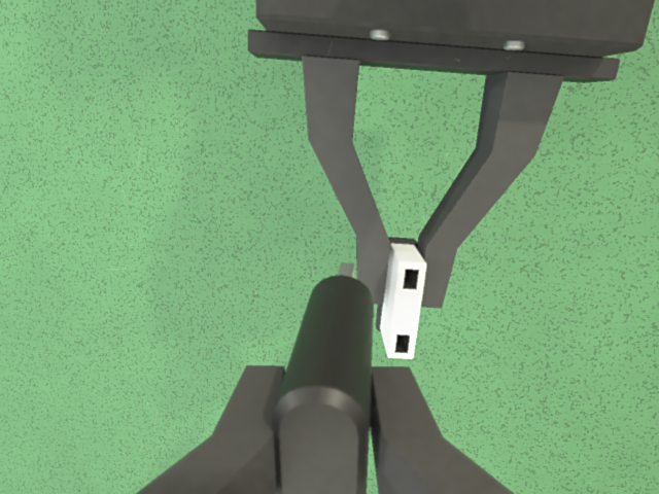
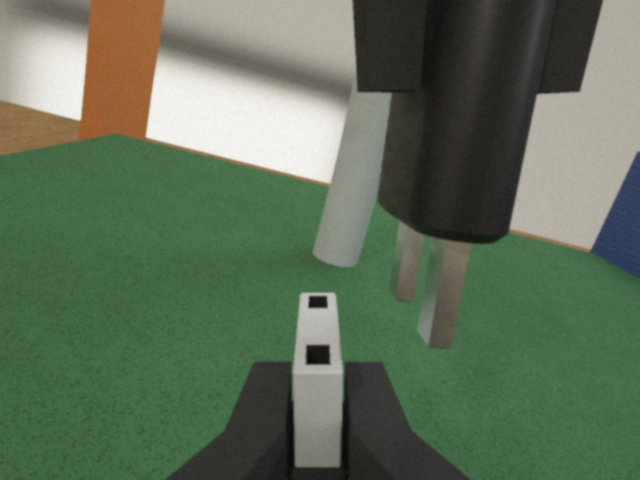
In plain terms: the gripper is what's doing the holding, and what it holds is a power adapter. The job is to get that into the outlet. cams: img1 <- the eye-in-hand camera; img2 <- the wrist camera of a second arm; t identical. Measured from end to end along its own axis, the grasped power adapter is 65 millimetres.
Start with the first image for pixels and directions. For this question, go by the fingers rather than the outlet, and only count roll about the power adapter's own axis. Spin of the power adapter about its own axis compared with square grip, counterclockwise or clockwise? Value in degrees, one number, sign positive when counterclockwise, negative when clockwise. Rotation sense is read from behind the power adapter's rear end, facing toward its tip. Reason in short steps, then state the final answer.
Across its tip, its midline runs from (340, 304) to (353, 305)
Square in the fingers, that would run from (340, 304) to (353, 305)
So it's rolled about 0°
Final answer: 0
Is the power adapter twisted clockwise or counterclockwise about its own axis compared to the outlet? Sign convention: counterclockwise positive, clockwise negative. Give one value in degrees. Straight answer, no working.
+4
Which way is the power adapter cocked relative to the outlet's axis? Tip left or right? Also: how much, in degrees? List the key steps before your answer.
Tip at (346, 305)
50 mm back along its center line: (328, 425)
If it were straight, that would be at (358, 408)
The difference has a component of 33.8 px left
At about 5.02 px/mm, that's 33.8 / 5.02 = 6.7 mm
Its rear end leans asin(6.7 / 50) = 8° that way, so its tip points right
Final answer: 8 degrees right
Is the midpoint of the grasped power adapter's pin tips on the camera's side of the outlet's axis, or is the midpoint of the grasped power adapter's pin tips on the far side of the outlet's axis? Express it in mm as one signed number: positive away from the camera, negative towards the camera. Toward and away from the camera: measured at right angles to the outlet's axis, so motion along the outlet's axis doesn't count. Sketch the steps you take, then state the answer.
The first image: tip at (346, 305), outlet at (406, 312)
The second image: tip at (414, 317), outlet at (318, 325)
Let g be the gap along the axis, d the offset away from the first image's camera, and s the offset to the right in the first image
s ≈ -17.2 mm
In the first image it looks -8.3 mm out along the axis: 0.45 g + 0.89 d + 0.12 s = -8.3
In the second image it looks 1.6 mm out along the axis: 0.88 g + 0.45 d - 0.16 s = 1.6
Solving: g = 3.1 mm, d = -8.6 mm
Final answer: -8.6
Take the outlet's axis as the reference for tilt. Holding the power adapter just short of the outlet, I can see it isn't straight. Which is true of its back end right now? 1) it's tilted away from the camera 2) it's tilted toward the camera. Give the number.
1
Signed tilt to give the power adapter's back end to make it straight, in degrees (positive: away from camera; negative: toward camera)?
-3°
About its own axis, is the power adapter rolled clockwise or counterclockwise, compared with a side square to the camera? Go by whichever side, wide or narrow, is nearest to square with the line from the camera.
Counterclockwise
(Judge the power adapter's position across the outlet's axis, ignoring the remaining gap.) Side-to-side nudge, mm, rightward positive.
17.2 mm
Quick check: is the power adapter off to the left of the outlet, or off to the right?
It's off to the left.
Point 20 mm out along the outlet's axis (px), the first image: (419, 343)
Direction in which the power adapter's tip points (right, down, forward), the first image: [0.11, -0.36, 0.93]
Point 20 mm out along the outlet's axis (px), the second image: (318, 230)
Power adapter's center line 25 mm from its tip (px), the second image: (435, 190)
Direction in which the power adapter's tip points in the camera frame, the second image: [-0.11, 0.97, 0.20]
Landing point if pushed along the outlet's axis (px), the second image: (413, 331)
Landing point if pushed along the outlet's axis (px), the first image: (346, 301)
